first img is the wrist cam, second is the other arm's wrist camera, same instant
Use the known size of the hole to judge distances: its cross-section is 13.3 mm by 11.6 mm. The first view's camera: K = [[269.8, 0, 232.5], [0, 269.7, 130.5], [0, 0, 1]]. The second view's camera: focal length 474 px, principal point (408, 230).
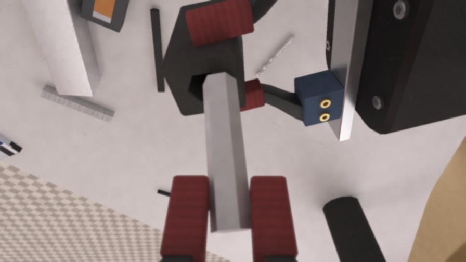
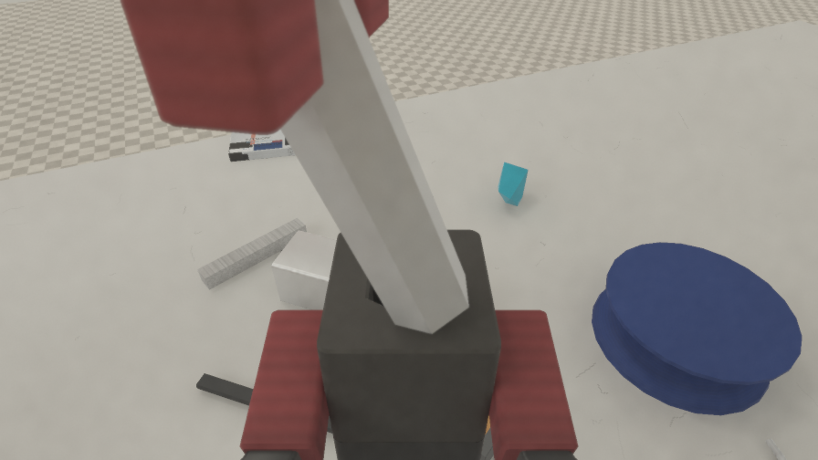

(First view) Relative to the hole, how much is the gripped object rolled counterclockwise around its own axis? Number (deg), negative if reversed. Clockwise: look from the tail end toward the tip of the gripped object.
-1

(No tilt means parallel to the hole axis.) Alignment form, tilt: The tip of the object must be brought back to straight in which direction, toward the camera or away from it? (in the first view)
The tip must be brought back 19° away from the camera.

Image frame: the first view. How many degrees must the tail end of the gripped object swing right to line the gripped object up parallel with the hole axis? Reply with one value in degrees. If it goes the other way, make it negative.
-7

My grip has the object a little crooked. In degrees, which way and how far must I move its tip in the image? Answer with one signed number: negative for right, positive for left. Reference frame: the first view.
-7°

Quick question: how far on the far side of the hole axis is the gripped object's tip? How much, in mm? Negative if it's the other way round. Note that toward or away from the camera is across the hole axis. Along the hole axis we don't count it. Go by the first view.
-5

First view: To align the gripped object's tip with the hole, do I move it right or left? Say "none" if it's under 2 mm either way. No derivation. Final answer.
left

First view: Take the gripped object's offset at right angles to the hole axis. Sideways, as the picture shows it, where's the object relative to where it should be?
Too far right
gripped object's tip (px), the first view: (219, 82)
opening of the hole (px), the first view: (205, 88)
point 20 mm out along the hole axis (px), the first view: (201, 128)
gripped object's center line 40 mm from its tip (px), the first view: (229, 201)
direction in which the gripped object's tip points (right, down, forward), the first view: [-0.09, -0.91, 0.41]
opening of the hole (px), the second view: (408, 280)
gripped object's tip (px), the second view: (430, 299)
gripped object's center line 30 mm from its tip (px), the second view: (333, 101)
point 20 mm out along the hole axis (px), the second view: (408, 160)
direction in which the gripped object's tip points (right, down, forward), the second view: [0.34, 0.73, 0.59]
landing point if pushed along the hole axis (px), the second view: (430, 309)
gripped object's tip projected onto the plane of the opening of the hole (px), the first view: (219, 79)

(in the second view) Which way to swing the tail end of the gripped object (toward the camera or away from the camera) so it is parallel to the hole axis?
away

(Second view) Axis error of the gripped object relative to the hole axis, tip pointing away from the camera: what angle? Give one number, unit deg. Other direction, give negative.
+2
